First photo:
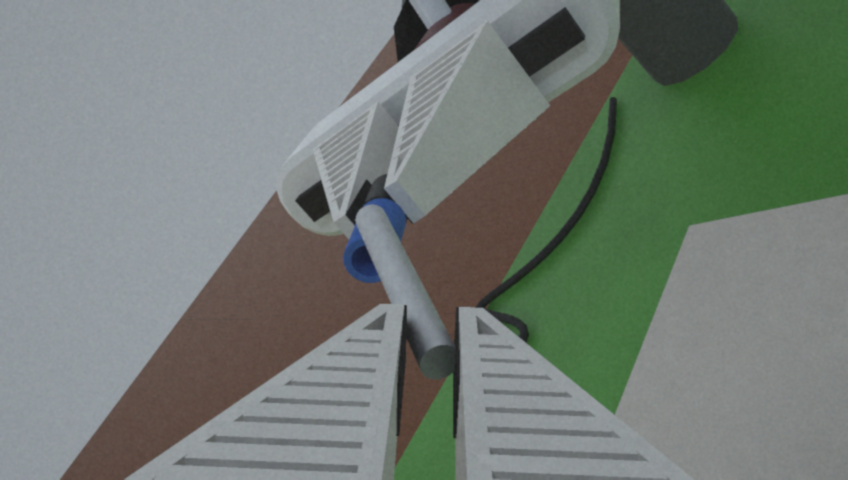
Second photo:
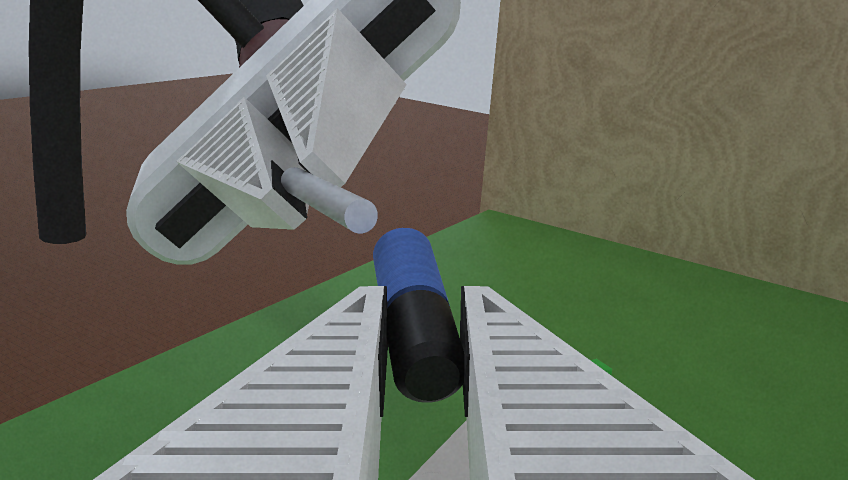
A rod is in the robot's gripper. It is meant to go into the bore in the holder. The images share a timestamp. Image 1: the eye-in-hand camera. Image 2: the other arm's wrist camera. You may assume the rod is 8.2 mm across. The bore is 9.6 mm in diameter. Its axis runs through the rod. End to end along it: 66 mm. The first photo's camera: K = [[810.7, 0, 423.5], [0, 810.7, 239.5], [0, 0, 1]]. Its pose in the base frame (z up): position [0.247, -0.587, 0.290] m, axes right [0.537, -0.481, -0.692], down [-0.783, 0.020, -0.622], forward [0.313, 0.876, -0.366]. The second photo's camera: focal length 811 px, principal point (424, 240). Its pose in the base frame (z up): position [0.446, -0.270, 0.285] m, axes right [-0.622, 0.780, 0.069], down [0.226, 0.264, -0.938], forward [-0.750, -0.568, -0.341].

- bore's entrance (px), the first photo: (368, 261)
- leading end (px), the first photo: (370, 218)
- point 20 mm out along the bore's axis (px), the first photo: (355, 297)
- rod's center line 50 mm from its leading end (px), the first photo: (419, 319)
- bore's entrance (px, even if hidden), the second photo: (402, 253)
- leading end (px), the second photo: (361, 216)
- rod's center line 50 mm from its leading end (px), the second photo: (306, 187)
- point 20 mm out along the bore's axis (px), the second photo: (393, 217)
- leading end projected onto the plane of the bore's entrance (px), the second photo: (361, 219)
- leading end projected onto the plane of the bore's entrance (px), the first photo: (371, 216)
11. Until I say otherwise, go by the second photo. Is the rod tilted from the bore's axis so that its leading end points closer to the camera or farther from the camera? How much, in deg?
closer, 12.3°
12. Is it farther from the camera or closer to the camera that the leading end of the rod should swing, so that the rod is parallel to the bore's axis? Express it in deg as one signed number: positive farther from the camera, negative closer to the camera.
12.3
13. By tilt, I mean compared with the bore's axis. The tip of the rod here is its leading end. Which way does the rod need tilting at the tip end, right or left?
Left
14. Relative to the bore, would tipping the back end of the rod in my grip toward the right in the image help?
Yes
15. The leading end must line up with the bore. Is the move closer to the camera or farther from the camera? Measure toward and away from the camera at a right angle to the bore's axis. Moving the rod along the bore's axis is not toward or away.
farther
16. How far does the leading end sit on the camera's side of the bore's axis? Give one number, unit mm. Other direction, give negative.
11.1
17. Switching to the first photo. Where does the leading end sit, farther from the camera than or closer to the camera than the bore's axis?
closer
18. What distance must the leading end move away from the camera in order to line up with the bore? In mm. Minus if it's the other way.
13.3
